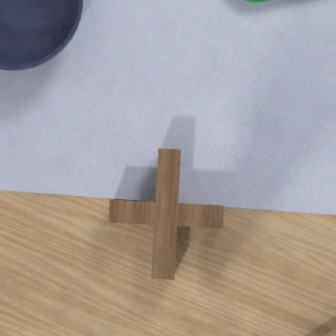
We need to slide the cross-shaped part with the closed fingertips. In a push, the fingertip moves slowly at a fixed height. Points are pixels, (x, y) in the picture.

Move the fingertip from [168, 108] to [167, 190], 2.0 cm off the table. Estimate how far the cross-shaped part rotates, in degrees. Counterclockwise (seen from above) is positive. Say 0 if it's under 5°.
0
